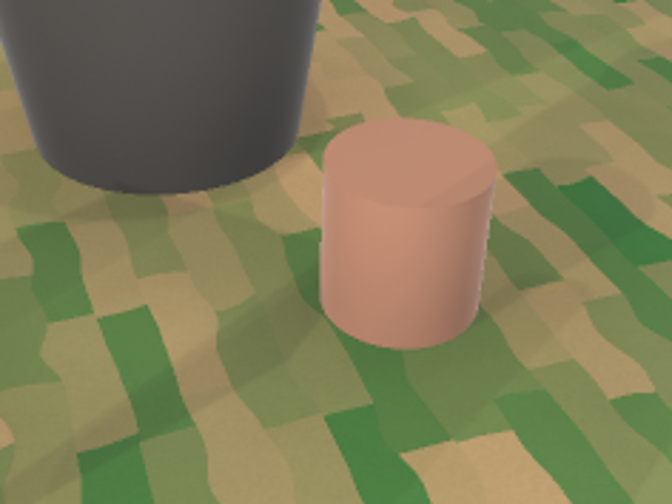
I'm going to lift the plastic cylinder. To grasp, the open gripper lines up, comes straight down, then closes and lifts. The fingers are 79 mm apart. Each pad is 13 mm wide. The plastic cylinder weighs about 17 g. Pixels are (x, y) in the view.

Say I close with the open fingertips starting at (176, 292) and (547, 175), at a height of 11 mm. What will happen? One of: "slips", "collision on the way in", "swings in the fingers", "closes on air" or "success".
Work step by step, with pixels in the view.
Way in: clear.
The fingers overlap it by 18 mm from their tips.
Width at the pads: 28 mm
Once gripped, the pads press on it head-on.
Weight: about 17 g
Center of mass: (404, 230), 7 mm horizontally from the middle of where it's gripped
The pads can hold that.
Answer: success
